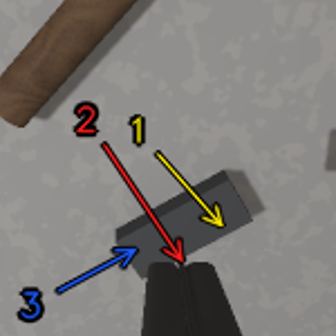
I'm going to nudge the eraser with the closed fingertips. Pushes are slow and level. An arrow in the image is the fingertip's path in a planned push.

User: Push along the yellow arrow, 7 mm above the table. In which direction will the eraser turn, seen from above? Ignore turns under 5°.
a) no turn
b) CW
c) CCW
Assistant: b
